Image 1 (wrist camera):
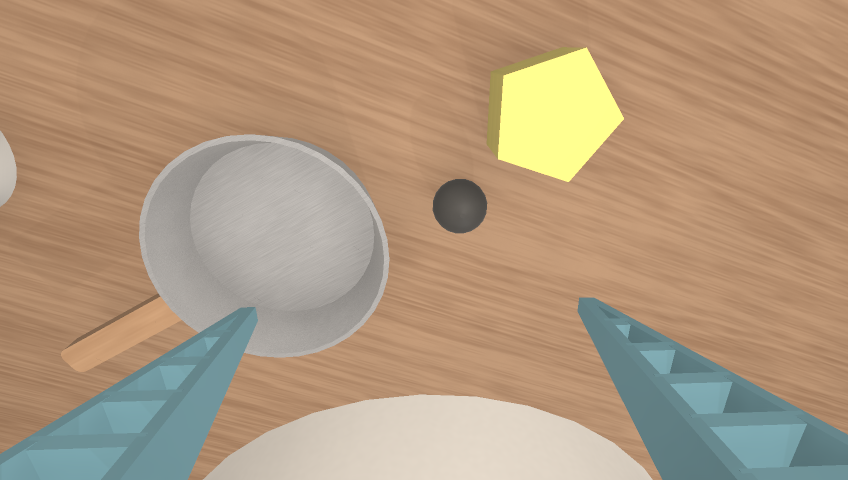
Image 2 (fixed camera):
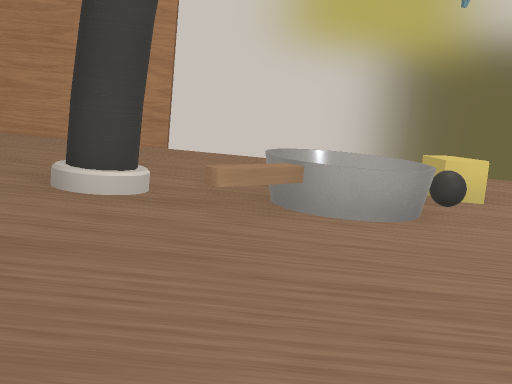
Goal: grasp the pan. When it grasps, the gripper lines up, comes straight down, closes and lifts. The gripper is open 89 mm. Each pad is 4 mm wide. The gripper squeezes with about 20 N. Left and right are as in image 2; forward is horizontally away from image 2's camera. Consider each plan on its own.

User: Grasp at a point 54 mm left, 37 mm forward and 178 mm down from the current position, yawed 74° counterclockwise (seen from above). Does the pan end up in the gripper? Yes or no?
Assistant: No

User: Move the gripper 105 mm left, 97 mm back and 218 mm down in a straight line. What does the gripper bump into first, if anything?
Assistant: The pan

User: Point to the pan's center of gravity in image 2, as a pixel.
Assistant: (342, 191)
